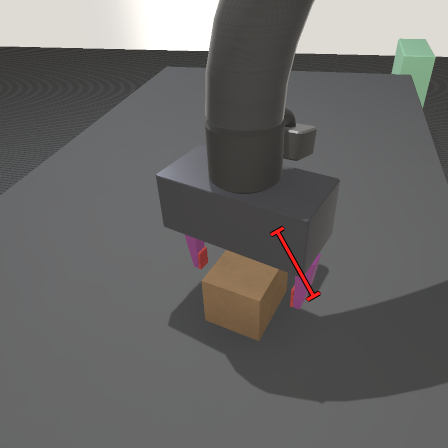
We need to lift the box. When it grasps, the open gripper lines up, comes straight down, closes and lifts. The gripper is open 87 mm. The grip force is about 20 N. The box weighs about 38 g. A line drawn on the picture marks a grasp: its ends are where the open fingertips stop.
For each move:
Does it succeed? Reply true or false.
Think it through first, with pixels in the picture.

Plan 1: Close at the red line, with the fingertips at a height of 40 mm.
Open fingertips: (277, 231) and (313, 296)
Way in: clear.
The fingers overlap it by 8 mm from their tips.
They meet a corner or a slope.
That's too steep for friction to hold.
Answer: false
